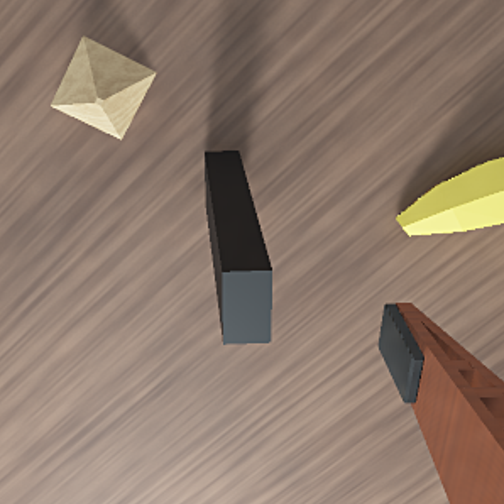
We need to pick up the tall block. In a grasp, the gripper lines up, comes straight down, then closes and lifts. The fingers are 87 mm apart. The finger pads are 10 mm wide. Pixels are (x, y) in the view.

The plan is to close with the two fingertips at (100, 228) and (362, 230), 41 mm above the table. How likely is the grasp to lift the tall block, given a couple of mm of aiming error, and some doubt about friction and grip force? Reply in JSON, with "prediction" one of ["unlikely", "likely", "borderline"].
{"prediction": "likely"}
